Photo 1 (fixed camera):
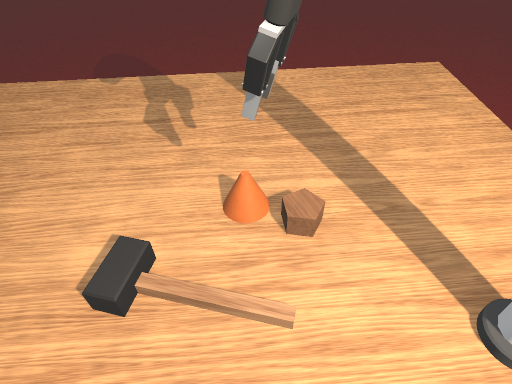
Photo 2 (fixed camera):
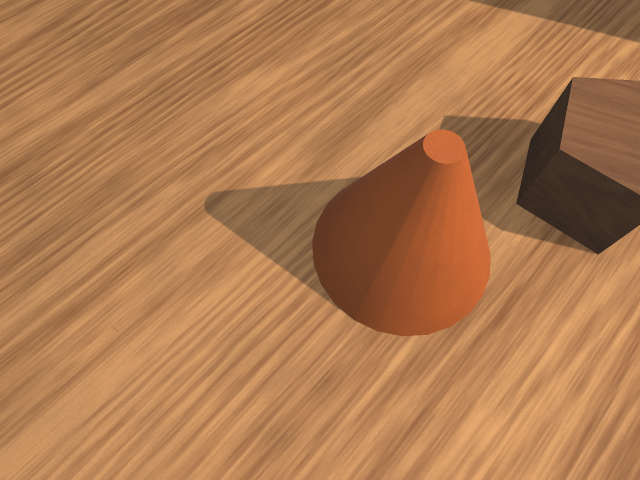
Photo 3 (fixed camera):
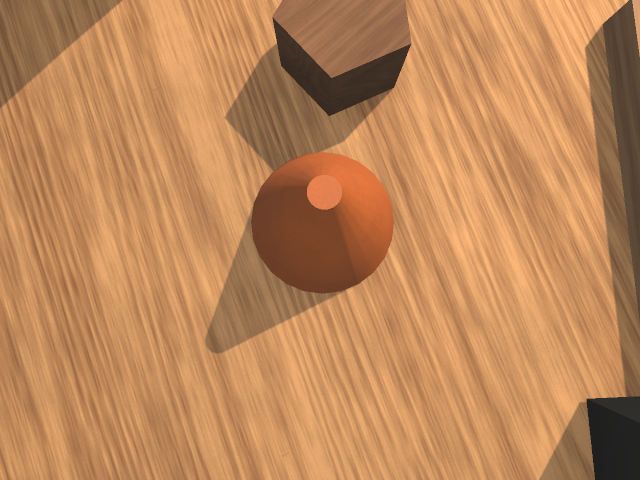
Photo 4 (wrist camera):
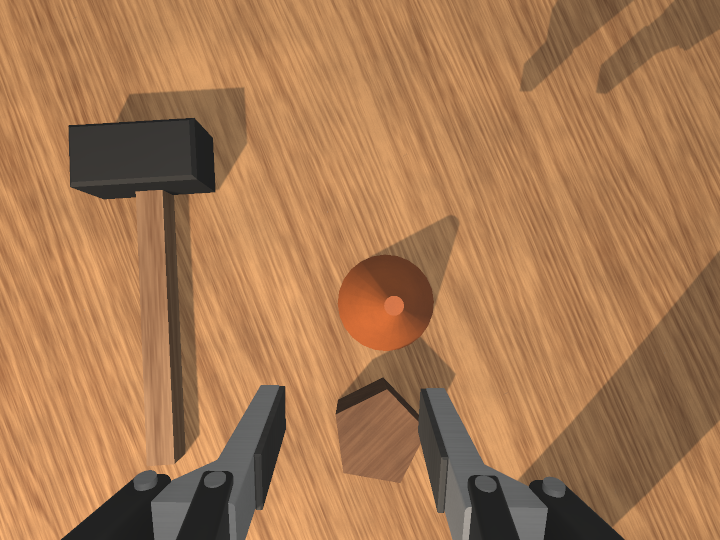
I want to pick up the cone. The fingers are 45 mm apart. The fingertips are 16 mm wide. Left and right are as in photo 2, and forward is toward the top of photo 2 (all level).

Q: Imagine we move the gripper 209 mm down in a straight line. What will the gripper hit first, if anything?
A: The cone
